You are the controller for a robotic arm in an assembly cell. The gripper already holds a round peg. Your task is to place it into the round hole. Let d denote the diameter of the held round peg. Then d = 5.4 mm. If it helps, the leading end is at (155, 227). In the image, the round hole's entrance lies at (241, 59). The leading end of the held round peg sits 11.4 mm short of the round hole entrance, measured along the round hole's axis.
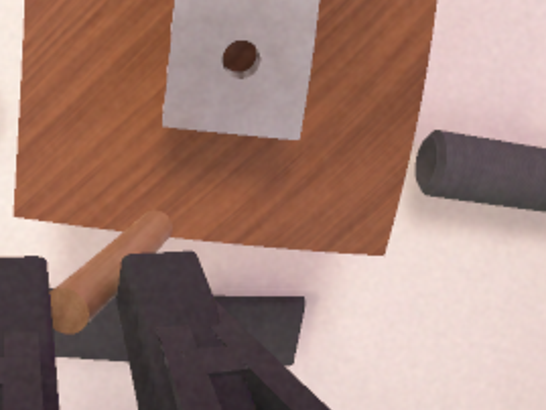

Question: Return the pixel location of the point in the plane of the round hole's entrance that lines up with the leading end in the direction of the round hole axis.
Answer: (157, 197)
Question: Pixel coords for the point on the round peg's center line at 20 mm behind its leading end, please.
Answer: (111, 269)
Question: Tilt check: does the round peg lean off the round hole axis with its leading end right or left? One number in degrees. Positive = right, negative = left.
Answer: +13
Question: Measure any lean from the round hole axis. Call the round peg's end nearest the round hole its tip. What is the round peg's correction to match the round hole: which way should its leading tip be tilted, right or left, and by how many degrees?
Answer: Left, 13 degrees
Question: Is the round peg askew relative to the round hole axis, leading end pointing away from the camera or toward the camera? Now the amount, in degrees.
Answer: 12° away
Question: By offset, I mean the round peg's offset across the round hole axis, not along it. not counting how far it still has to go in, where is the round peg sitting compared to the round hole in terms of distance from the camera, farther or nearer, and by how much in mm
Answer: farther, 21.0 mm
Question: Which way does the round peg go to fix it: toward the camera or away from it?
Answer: Toward the camera, 21.0 mm.
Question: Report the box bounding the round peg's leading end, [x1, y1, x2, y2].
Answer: [138, 210, 172, 244]
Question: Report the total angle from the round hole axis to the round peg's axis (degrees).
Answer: 18
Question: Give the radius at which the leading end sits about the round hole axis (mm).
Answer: 26.8
